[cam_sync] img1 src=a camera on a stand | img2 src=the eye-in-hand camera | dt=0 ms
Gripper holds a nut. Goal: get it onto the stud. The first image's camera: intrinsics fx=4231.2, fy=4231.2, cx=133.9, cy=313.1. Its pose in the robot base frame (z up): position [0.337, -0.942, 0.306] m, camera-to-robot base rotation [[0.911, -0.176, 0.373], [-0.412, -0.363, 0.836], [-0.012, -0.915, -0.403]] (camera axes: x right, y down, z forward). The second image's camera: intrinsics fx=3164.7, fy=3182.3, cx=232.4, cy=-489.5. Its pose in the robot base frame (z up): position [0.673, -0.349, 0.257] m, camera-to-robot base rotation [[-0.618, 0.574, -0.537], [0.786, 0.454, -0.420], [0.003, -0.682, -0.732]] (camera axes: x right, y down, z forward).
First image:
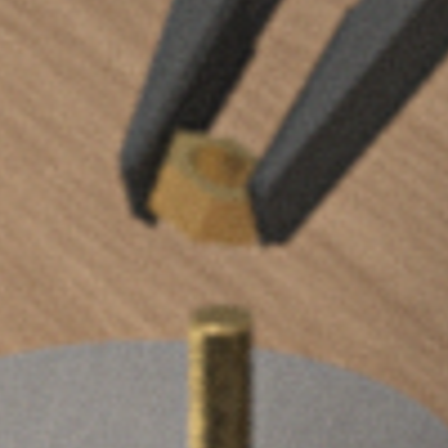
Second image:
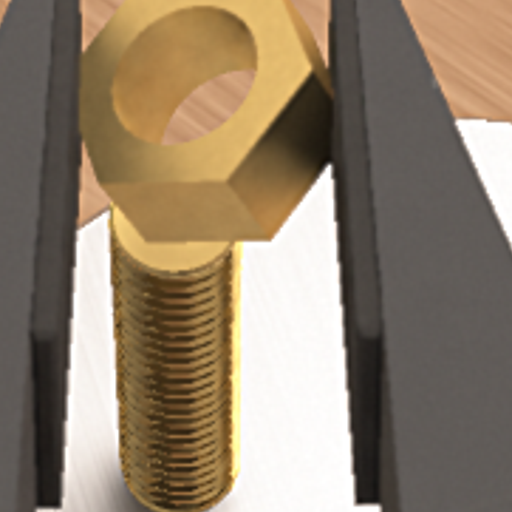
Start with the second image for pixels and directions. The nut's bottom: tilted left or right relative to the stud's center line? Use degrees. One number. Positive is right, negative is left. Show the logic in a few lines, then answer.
Bottom at (231, 137)
10 mm back along its center line: (176, 62)
If it were straight, that would be at (232, 56)
The difference has a component of 56.2 px left
At about 15.04 px/mm, that's 56.2 / 15.04 = 3.7 mm
Its tail end leans asin(3.7 / 10) = 22° that way, so its bottom points right
=> 22
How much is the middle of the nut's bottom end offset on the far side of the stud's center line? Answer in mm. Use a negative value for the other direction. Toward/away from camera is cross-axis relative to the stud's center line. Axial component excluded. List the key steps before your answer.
The second image: bottom at (231, 137), stud at (175, 215)
The first image: bottom at (204, 213), stud at (221, 316)
Let g be the gap along the axis, d the offset away from the second image's camera, and s the offset to the right in the second image
s ≈ 4.0 mm
In the second image it looks 5.1 mm out along the axis: 0.51 g + 0.86 d - 0.01 s = 5.1
In the first image it looks 15.1 mm out along the axis: 0.91 g - 0.36 d + 0.18 s = 15.1
Solving: g = 14.7 mm, d = -2.7 mm
=> -2.7
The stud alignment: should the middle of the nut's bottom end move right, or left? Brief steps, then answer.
Bottom at (231, 137), stud at (175, 215)
Gap along the axis ≈ 14.7 mm
Pushed straight on, it lands at (231, 247)
Its miss has a component of 55.4 px right
Scale that way ≈ 13.81 px/mm
Offset = 55.4 / 13.81 = 4.0 mm
=> left
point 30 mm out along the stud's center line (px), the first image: (220, 126)
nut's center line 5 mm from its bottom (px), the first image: (215, 186)
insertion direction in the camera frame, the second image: [0.00, 0.68, 0.73]
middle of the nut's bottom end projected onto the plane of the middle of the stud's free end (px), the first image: (204, 305)
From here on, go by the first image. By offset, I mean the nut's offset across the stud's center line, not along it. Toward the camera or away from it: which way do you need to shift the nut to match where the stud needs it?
Toward
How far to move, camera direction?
4.2 mm toward the camera.
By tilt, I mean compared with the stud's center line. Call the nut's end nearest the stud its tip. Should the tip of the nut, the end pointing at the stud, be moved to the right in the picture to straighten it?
Yes
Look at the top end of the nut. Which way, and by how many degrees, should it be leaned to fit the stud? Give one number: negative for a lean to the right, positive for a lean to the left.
+20°
